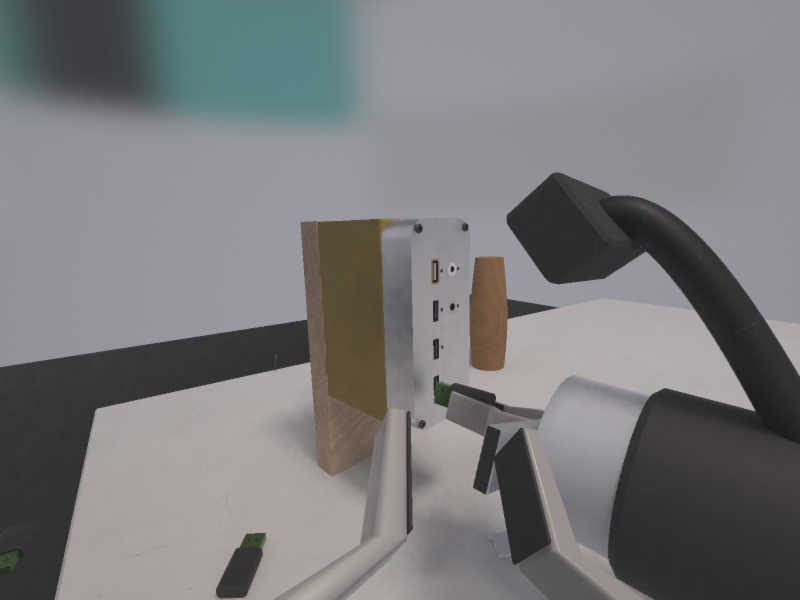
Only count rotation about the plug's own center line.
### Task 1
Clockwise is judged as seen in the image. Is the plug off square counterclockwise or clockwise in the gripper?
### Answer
counterclockwise
